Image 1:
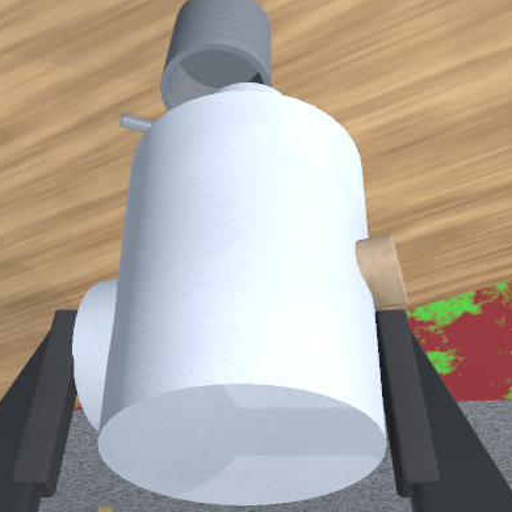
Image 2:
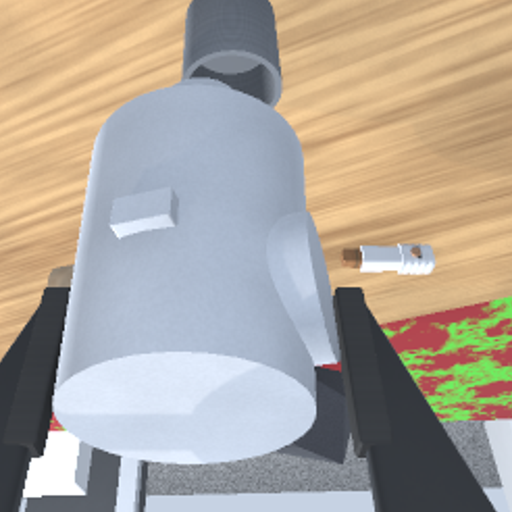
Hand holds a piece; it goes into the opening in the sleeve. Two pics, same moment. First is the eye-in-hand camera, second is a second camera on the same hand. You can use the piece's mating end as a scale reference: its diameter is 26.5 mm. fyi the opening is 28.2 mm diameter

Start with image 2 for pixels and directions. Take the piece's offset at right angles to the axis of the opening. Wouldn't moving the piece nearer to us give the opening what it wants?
No
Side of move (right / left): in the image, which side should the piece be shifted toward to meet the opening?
Right
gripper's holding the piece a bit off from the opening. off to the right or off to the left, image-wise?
to the left
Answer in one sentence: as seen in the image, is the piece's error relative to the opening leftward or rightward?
Its error is leftward.
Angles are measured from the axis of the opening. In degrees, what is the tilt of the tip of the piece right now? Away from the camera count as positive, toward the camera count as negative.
+5°
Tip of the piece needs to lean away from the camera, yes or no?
No
